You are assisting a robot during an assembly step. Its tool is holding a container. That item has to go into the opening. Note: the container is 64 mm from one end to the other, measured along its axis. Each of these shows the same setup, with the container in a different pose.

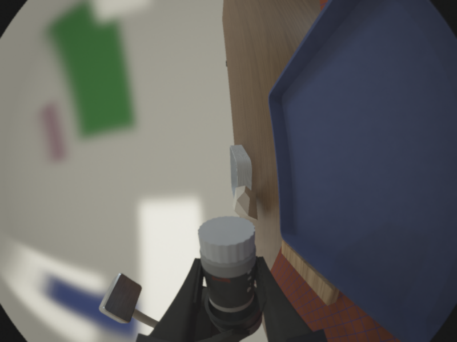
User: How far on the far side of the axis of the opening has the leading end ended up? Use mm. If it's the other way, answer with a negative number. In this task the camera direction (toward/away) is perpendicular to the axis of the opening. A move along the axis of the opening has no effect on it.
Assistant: 2.2

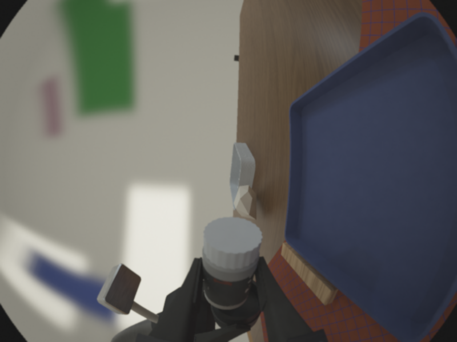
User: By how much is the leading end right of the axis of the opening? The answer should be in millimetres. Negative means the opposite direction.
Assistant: -8.9

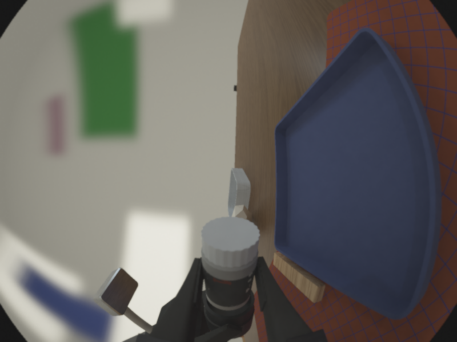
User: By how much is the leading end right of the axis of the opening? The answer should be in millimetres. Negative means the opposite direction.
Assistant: -0.5
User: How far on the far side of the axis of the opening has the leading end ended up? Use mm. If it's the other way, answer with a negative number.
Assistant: -5.3

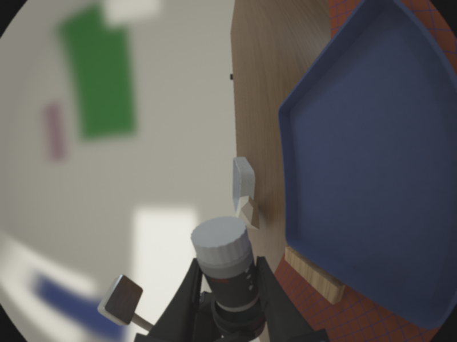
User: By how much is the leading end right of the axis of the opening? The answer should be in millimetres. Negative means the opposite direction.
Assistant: -0.2
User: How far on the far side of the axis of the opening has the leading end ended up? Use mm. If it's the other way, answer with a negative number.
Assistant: 3.2

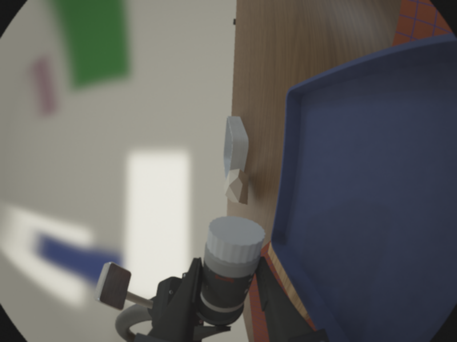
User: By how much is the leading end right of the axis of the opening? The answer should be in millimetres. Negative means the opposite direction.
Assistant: 4.7
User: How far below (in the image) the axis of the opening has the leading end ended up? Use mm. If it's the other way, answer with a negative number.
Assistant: -1.4

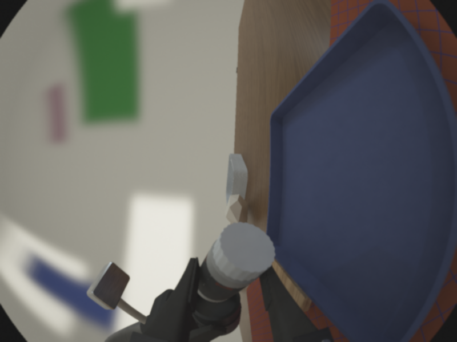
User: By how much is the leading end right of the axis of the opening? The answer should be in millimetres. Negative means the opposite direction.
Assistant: 1.9
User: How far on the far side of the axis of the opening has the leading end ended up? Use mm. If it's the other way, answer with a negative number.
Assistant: 6.3

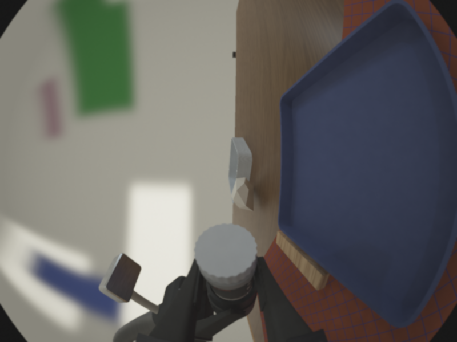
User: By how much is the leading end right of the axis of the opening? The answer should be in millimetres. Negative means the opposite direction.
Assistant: 0.0
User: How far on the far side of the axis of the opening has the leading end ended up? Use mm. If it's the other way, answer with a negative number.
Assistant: -2.4

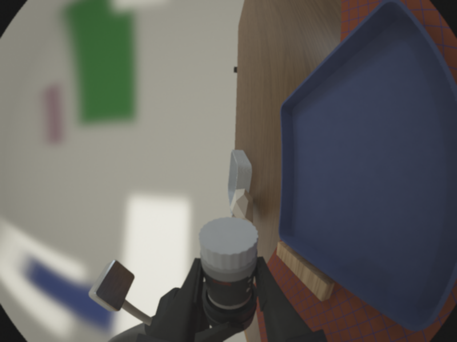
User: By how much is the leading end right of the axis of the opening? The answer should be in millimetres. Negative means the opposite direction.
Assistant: 0.0
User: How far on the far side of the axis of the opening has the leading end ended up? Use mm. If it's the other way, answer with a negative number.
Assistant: 0.0
